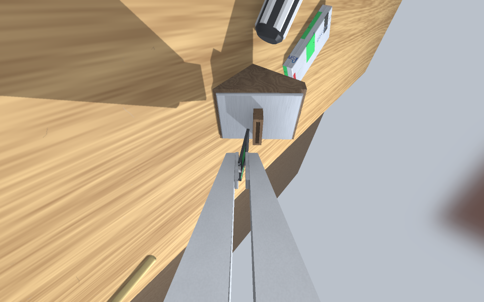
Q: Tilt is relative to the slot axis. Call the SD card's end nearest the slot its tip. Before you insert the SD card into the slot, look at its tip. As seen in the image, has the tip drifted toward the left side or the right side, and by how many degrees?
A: The right side, 9 degrees
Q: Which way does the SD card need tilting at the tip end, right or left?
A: Left
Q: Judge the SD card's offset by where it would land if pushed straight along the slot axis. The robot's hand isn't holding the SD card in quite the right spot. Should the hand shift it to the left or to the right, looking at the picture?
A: It should shift it to the right.
